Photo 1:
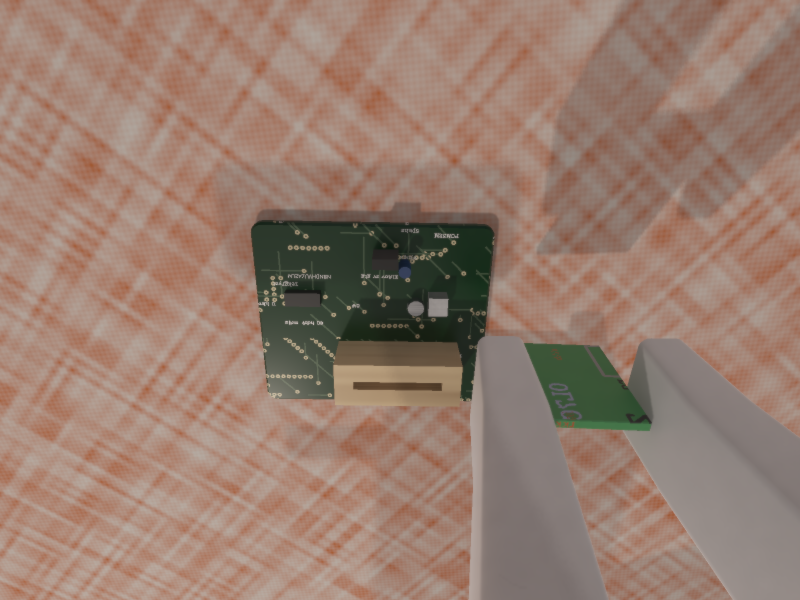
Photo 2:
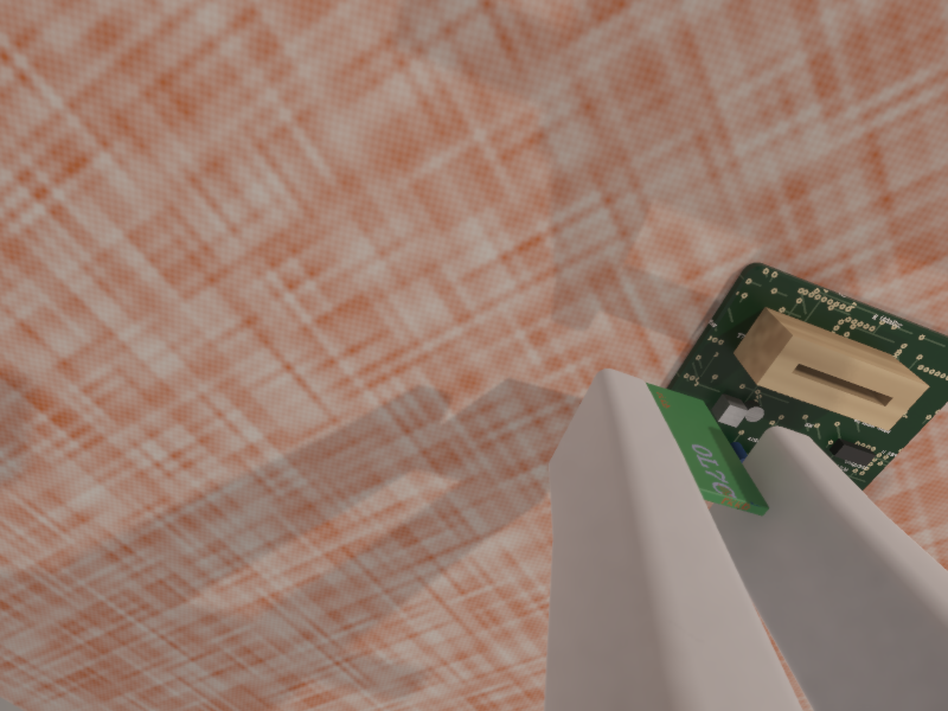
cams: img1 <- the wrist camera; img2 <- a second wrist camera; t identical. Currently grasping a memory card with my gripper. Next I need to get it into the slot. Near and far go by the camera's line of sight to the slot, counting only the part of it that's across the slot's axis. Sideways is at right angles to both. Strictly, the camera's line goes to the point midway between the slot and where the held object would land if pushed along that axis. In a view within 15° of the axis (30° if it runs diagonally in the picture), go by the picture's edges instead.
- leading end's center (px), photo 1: [551, 347]
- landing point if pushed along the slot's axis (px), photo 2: [648, 382]
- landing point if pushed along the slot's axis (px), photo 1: [548, 342]
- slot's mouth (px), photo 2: [842, 385]
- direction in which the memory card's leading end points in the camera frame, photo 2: [-0.02, -0.51, 0.86]
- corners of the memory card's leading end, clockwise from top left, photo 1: [504, 341], [598, 345], [597, 352], [504, 349]
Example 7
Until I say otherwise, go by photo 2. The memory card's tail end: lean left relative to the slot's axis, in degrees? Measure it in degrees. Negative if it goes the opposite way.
-1
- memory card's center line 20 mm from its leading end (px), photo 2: [682, 449]
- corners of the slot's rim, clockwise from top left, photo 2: [798, 363], [893, 397], [885, 406], [791, 372]
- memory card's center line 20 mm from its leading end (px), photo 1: [573, 390]
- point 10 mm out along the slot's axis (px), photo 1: [397, 408]
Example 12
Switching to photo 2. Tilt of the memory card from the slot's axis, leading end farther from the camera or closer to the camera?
closer
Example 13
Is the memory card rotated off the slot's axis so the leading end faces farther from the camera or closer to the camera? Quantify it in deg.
2° closer
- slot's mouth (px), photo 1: [397, 386]
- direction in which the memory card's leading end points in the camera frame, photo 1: [0.04, -0.40, 0.92]
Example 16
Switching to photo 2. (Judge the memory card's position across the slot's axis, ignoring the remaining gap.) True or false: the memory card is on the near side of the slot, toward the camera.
True
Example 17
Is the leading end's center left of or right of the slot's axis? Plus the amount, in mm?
32 mm left
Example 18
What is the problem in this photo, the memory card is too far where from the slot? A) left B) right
A
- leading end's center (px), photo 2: [651, 388]
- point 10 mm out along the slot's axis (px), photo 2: [869, 412]
